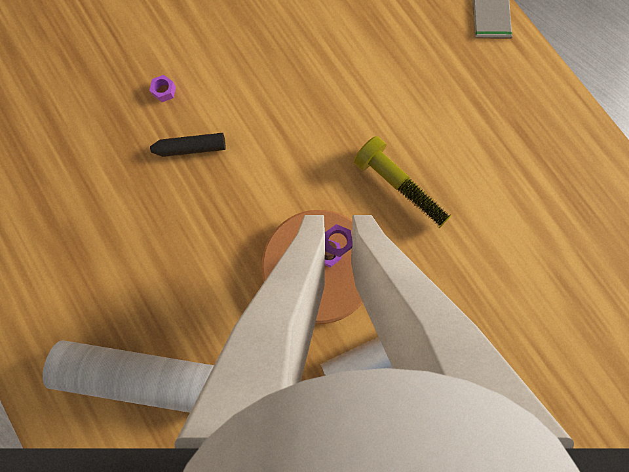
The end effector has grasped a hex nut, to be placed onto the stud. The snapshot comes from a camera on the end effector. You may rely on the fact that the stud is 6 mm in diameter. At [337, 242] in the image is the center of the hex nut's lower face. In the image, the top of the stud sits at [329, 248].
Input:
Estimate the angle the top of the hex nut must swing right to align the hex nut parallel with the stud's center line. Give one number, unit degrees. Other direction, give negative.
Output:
0
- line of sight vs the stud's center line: 11°
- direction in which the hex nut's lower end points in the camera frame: [0.00, 0.22, 0.98]
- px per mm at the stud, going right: 2.6

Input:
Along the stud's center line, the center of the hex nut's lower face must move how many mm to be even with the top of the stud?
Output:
Unclear from nearly end-on: roughly 9 to 29 mm. A look from the side would settle it.
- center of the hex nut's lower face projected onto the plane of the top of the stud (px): [336, 248]
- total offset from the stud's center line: 2.7 mm
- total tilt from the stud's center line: 0°
